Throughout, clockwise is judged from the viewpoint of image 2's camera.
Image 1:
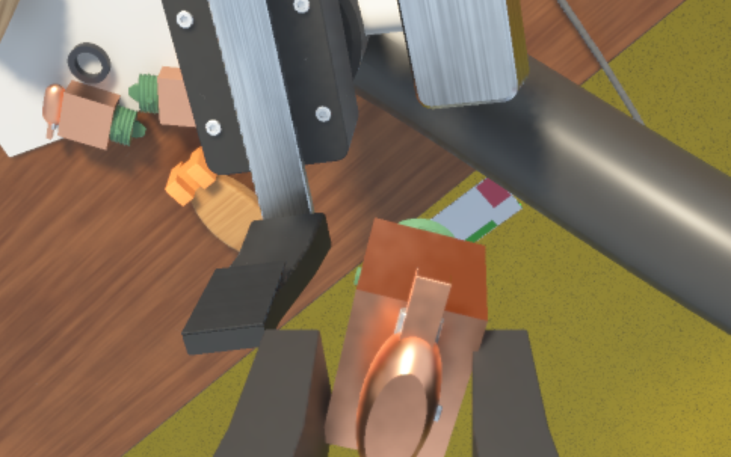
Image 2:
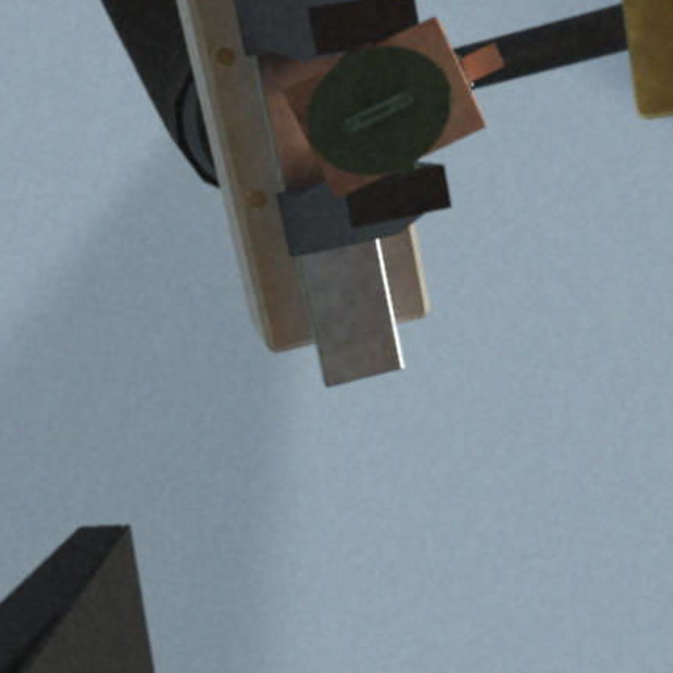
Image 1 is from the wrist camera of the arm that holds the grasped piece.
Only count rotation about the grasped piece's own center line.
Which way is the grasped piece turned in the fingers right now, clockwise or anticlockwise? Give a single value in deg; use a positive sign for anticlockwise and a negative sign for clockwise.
15

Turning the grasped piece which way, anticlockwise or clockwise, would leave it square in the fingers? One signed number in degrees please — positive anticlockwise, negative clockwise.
-15
